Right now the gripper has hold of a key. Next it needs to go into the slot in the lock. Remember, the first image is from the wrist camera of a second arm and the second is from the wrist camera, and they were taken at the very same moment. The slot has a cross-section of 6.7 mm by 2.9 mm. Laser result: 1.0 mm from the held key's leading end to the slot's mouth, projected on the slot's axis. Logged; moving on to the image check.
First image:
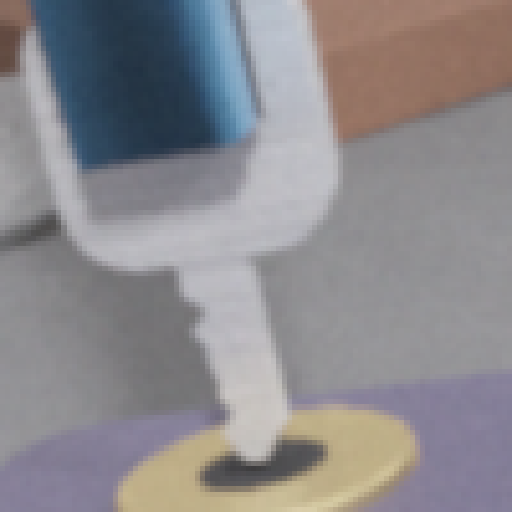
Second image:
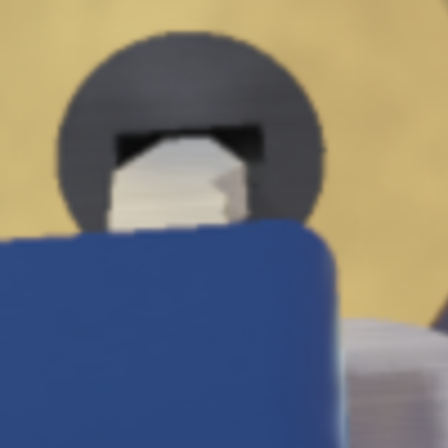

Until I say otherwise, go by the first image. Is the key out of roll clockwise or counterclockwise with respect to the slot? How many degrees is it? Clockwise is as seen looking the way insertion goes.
0 degrees
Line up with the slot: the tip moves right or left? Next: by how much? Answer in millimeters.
0.0 mm
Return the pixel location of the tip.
(259, 455)
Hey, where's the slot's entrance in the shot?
(262, 464)
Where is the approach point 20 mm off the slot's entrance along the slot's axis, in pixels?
(212, 254)
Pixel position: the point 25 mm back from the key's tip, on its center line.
(197, 188)
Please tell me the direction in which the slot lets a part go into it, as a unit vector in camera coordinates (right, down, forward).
[0.23, 0.91, 0.35]
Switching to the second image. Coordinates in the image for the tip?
(188, 165)
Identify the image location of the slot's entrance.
(190, 158)
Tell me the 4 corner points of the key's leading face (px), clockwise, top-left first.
(165, 141), (207, 137), (211, 189), (170, 192)
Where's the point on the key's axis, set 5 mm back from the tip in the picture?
(186, 214)
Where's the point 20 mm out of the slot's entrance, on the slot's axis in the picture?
(180, 373)
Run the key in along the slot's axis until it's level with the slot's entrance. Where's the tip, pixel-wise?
(189, 155)
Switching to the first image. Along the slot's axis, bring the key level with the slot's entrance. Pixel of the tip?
(262, 465)
